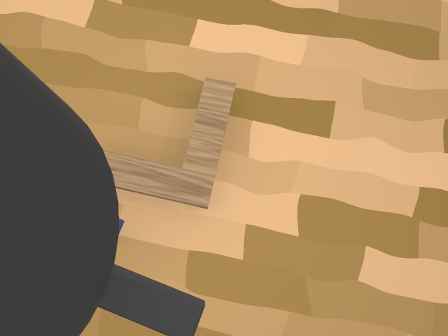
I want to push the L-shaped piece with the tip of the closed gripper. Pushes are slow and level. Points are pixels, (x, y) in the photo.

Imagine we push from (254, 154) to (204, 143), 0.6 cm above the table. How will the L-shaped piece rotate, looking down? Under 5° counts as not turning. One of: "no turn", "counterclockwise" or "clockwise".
counterclockwise
